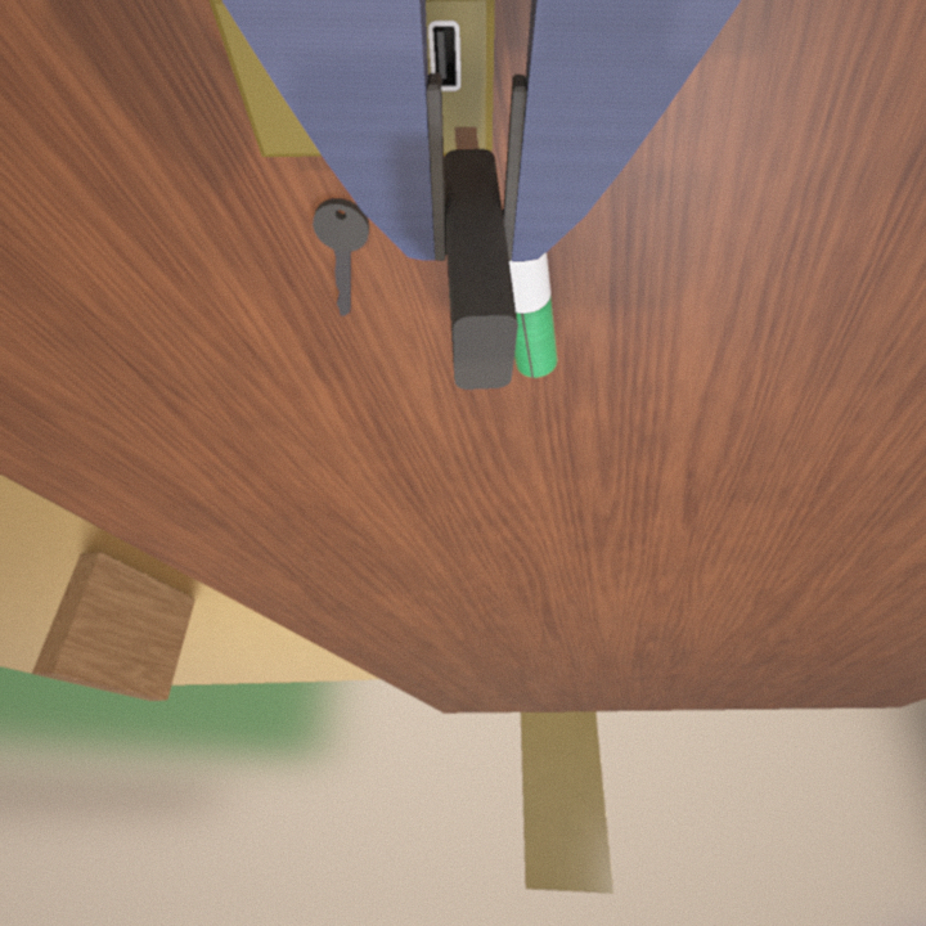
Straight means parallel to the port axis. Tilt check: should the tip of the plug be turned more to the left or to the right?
right
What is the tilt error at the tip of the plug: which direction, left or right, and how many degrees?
Left, 5°
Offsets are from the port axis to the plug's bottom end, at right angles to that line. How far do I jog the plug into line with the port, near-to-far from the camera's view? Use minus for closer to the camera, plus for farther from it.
-3.0 mm
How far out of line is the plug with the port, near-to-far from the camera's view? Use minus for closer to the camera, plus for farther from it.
+3.0 mm
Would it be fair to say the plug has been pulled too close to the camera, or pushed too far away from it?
pushed
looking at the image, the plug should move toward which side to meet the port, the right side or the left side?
the left side
